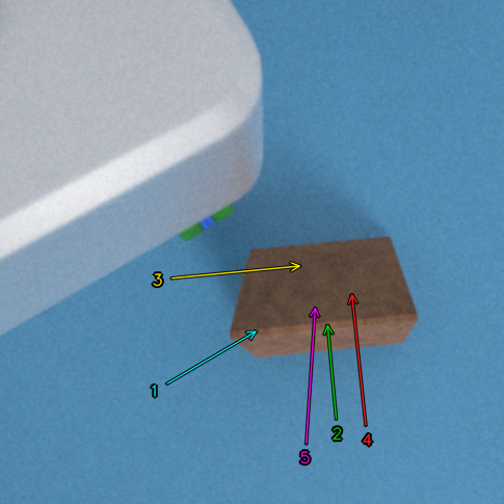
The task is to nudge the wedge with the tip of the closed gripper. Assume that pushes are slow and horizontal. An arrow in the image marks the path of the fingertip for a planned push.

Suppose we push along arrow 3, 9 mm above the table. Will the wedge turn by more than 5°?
Yes
